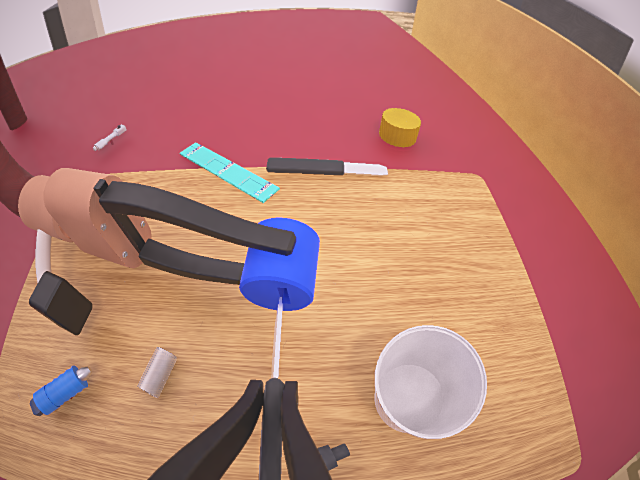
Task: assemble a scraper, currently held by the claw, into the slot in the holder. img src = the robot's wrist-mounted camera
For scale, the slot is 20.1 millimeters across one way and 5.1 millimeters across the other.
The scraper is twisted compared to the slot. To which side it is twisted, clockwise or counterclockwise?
Clockwise
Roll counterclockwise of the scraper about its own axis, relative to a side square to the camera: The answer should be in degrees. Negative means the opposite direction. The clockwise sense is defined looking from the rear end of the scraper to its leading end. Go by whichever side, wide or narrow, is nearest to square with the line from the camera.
-4.1
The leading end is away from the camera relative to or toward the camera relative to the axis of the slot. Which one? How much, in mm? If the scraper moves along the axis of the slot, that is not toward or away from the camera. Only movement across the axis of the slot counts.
Toward, 1.6 mm
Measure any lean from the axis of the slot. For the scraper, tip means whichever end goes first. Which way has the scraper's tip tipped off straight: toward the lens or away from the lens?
Away from the lens, by 11.6°.
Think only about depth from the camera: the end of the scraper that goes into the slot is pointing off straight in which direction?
Away from the camera
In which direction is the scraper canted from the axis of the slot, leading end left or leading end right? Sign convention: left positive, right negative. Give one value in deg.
3.9
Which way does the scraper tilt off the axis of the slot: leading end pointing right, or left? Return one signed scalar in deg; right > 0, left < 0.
-3.9
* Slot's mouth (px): (284, 296)
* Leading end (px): (279, 303)
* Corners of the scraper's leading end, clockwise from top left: (279, 296), (281, 297), (279, 309), (277, 309)
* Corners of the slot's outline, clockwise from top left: (277, 287), (286, 288), (290, 304), (282, 303)
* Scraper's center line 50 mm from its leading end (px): (273, 390)
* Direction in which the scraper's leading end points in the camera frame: [-0.01, -0.70, 0.71]
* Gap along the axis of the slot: 5.5 mm
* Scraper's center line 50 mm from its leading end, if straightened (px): (265, 394)
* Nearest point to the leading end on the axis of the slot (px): (282, 305)
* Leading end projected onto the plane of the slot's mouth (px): (280, 294)
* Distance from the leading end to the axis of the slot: 2.5 mm
